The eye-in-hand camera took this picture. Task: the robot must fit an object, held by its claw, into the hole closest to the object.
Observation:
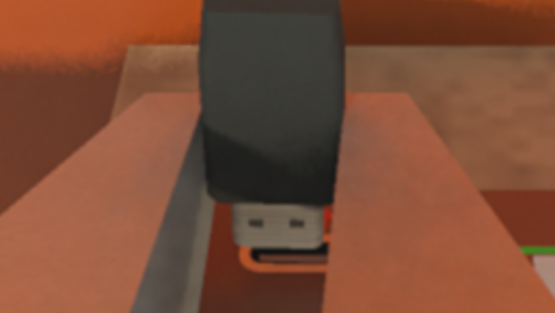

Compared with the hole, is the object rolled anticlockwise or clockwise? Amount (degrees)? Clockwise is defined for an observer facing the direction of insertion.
1.3° anticlockwise

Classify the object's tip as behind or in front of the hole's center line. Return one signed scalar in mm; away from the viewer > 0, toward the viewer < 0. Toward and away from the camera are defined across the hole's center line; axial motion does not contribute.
-1

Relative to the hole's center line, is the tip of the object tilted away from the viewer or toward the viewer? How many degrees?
3.1° toward

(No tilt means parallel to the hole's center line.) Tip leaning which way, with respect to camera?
Toward the camera.

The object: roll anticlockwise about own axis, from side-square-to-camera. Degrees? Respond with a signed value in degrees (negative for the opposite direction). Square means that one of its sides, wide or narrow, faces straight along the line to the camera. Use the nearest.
-5.3

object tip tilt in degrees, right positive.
-3.1

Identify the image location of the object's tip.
[278, 239]

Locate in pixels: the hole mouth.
[294, 253]

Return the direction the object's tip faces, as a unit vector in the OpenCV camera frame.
[-0.03, 0.79, 0.61]

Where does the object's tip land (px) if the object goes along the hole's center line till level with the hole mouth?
[281, 262]
